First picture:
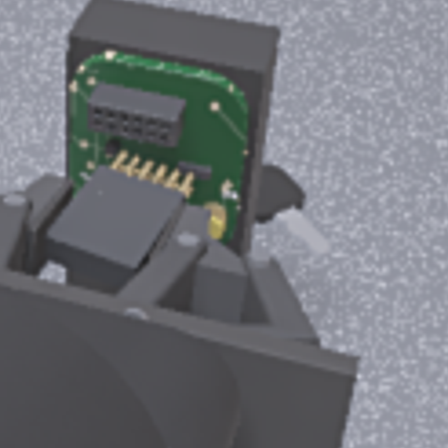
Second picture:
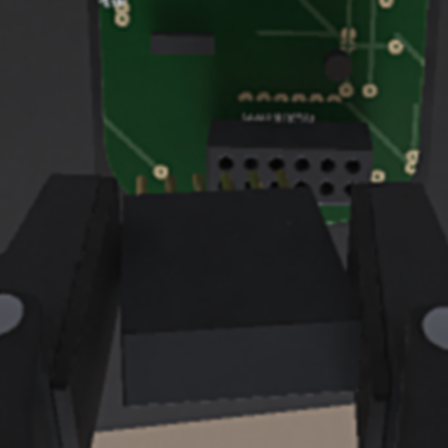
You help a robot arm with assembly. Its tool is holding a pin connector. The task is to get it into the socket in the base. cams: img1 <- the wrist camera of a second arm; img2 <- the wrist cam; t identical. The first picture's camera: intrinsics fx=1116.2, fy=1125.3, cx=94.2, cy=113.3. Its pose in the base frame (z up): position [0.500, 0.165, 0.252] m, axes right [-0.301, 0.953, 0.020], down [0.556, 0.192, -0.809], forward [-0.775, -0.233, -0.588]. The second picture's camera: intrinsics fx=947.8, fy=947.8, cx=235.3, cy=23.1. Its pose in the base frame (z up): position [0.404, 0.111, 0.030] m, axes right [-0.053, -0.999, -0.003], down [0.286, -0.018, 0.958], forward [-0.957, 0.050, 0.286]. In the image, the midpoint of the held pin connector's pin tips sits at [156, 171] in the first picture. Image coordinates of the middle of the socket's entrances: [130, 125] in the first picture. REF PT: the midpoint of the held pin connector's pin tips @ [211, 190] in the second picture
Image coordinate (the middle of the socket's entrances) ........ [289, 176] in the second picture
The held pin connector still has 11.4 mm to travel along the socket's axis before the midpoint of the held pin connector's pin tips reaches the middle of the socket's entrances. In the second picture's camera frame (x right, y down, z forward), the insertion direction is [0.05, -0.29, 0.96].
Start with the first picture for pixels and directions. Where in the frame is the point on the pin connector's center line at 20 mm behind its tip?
[120, 221]
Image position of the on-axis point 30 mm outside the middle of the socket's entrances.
[93, 200]
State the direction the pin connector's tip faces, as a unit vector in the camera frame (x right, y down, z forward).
[0.45, -0.53, 0.72]
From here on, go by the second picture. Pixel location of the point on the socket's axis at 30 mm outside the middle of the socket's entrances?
[290, 298]
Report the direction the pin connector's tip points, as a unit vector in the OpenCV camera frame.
[-0.11, -0.27, 0.96]
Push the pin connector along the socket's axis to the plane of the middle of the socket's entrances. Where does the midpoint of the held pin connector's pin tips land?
[217, 152]
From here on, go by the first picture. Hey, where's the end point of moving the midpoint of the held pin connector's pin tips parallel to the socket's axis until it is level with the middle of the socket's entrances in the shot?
[168, 144]
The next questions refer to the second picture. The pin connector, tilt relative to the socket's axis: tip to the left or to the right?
left
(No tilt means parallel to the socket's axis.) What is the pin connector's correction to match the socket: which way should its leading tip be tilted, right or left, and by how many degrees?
Right, 9 degrees
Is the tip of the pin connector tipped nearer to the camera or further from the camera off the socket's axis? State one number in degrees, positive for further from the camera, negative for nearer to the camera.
1
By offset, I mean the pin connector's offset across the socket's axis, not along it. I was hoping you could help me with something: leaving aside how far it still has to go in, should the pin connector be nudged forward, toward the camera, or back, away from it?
back
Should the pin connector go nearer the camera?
No
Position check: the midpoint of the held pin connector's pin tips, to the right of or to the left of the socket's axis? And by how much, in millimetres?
10.0 mm left
